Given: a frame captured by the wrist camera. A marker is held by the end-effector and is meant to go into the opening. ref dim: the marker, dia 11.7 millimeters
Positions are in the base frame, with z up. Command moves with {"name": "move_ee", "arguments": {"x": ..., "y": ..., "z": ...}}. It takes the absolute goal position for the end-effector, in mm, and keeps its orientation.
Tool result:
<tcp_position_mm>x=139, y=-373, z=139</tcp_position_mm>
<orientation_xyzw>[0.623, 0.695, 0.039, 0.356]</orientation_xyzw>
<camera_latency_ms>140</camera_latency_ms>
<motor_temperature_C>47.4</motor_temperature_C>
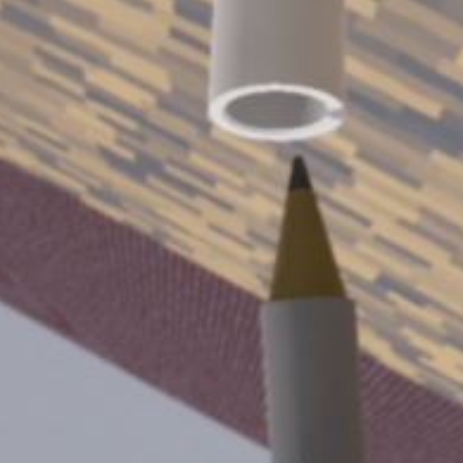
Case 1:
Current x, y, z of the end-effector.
x=139, y=-373, z=139

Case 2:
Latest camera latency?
140 ms
